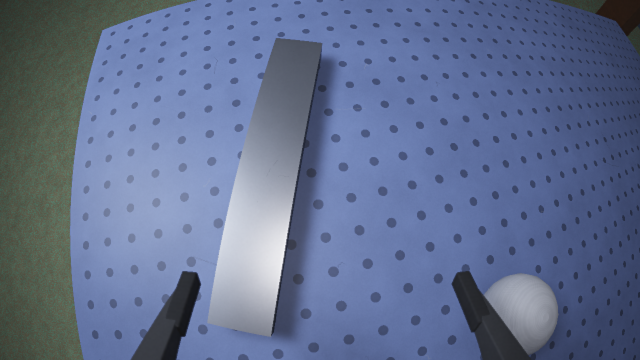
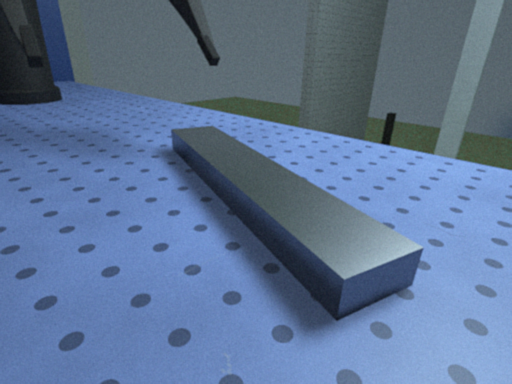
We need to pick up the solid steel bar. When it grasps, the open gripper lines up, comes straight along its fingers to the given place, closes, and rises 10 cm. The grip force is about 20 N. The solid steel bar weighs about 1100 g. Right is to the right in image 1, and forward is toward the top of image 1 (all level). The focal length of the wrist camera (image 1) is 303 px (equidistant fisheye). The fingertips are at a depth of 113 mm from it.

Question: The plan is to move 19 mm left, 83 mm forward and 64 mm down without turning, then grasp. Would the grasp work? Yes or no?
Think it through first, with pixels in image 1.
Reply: Open fingertips: (216, 153) and (370, 156)
Their height above the table: 8 mm
Way in: clear.
The fingers overlap it by 18 mm from their tips.
Width at the pads: 38 mm
Once gripped, the pads press on it about 5° from head-on.
Weight: about 1100 g
Center of mass: (271, 164)
The pads can hold that.
Answer: Yes

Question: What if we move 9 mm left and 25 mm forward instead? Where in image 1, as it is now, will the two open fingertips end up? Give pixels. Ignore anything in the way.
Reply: (183, 217) and (429, 221)

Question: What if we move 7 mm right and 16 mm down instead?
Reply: (225, 280) and (450, 278)
